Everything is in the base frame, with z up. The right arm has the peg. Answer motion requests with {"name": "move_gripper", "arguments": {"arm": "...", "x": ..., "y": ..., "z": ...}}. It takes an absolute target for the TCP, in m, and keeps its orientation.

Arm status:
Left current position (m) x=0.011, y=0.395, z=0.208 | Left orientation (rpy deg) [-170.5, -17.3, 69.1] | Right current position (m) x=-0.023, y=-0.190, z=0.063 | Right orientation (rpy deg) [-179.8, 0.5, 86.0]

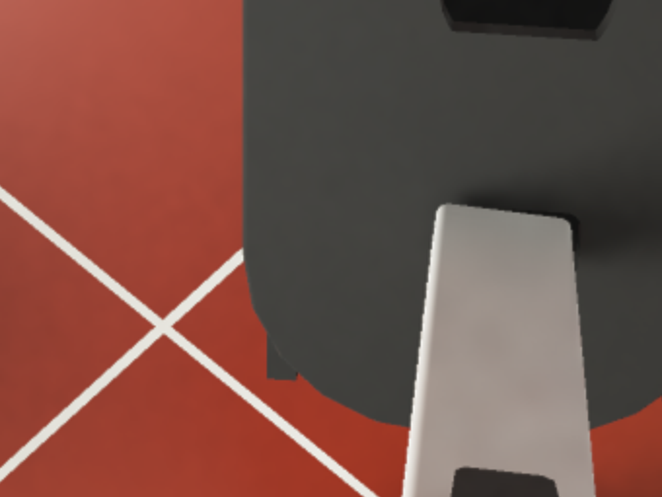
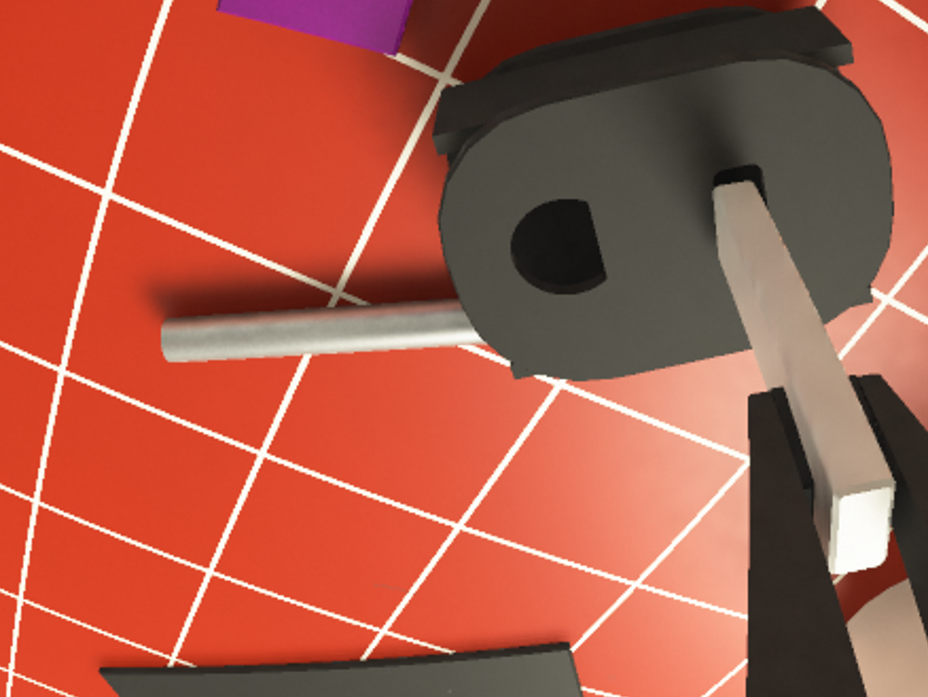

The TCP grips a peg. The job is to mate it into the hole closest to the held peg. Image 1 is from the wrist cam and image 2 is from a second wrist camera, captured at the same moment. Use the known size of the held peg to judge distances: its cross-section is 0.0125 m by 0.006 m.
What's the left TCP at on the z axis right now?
0.208 m
